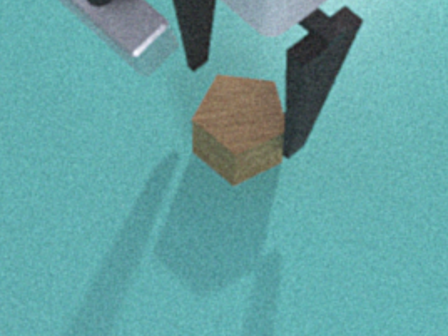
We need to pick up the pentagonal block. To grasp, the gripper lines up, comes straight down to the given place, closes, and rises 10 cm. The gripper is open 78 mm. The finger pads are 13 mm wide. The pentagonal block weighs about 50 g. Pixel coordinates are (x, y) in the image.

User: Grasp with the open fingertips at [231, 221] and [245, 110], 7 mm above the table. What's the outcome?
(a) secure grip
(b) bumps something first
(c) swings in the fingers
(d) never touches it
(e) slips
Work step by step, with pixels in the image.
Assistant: Way in: a finger hits the pentagonal block at [257, 82].
Answer: b
